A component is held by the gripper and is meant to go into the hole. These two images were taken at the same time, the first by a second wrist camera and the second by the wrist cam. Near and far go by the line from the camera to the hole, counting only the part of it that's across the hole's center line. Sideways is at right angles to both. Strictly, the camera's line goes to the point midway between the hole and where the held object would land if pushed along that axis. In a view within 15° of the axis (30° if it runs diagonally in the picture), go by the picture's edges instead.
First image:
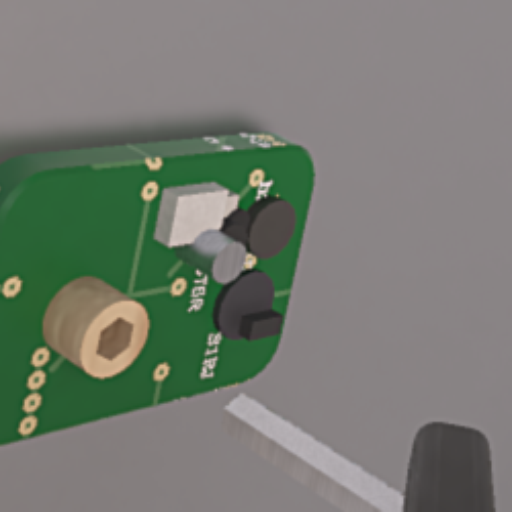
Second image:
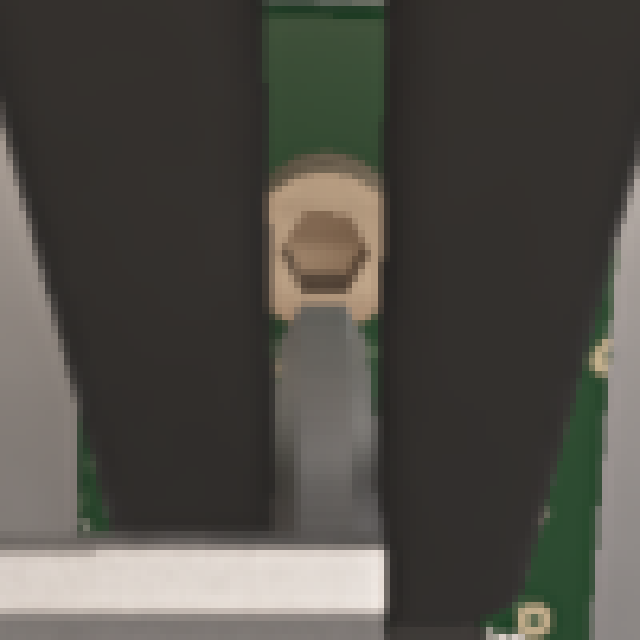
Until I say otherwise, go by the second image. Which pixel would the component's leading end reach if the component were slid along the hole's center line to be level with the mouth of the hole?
x=322, y=269

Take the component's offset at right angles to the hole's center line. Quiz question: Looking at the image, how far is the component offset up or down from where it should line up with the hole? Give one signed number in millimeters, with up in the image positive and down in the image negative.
-0.8 mm

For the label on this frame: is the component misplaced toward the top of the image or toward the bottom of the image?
Bottom

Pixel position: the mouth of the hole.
x=324, y=253

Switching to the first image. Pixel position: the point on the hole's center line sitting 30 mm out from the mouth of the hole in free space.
x=338, y=484

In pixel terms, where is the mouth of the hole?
x=115, y=339

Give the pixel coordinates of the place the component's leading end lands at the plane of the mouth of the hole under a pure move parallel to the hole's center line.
x=121, y=338

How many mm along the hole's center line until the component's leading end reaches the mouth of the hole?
16.2 mm

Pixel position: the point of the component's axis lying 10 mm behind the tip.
x=313, y=463

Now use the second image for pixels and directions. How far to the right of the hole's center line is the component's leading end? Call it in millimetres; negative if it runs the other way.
-0.1

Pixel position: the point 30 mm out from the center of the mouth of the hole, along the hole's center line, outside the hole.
x=327, y=399

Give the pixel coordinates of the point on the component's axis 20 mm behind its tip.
x=324, y=456

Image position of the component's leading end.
x=323, y=343

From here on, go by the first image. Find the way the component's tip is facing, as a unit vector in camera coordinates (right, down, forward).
[-0.76, -0.29, 0.58]

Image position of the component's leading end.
x=235, y=412
